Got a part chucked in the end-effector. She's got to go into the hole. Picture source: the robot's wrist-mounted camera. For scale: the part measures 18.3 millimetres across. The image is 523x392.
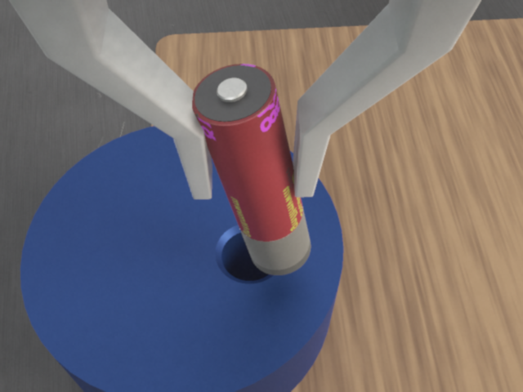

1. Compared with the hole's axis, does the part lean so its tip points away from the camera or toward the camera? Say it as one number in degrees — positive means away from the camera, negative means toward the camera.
-1
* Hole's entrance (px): x=249, y=252

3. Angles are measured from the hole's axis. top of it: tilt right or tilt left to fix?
right

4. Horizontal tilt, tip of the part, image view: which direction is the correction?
Left
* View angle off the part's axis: 32 deg
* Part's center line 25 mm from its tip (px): x=265, y=201
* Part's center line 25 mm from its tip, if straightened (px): x=282, y=201
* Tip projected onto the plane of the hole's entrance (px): x=279, y=269

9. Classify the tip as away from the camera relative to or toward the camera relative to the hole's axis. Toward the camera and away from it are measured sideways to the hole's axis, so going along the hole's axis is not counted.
Toward

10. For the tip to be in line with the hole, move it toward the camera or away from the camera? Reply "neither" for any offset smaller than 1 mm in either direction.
Away
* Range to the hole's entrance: 18.9 cm
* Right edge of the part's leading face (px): x=310, y=246
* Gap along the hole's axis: 14 mm
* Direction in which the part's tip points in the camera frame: [0.18, 0.58, 0.79]
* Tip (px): x=280, y=248
